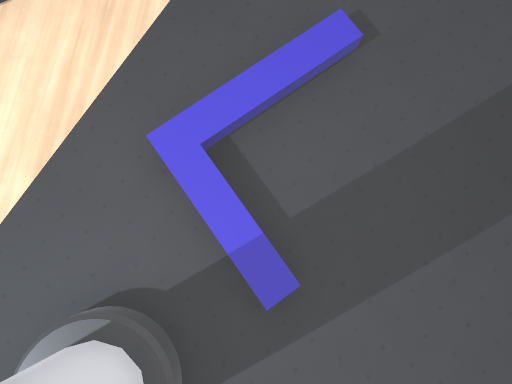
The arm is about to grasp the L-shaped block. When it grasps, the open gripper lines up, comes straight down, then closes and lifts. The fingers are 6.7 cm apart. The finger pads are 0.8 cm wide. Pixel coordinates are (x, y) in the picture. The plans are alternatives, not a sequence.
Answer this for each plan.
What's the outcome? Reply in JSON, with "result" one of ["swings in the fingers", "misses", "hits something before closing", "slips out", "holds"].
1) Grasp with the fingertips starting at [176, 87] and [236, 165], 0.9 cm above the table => {"result": "holds"}
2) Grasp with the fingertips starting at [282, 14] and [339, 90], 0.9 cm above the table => {"result": "holds"}
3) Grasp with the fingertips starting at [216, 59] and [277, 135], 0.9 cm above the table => {"result": "holds"}
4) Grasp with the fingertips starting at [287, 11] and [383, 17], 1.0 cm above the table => {"result": "slips out"}
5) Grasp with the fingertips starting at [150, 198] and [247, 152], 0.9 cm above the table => {"result": "holds"}
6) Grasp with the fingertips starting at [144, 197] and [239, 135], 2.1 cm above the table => {"result": "misses"}
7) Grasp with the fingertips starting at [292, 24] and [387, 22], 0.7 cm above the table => {"result": "slips out"}
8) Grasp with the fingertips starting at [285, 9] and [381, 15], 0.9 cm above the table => {"result": "slips out"}
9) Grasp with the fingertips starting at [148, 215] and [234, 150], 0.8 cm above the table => {"result": "holds"}
